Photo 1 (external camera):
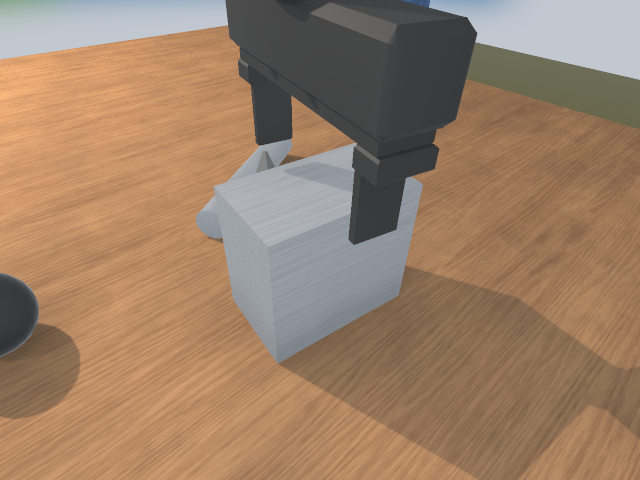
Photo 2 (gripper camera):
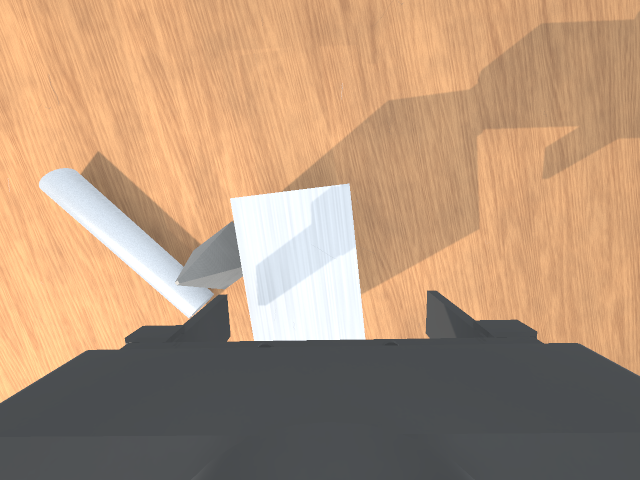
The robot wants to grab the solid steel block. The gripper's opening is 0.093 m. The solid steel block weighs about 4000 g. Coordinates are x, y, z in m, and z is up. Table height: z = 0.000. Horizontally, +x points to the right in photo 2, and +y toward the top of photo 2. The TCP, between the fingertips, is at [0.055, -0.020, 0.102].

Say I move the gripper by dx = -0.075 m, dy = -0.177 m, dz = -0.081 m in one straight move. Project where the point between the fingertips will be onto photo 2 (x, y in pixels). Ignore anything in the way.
[242, 458]

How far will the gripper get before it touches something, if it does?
All the way
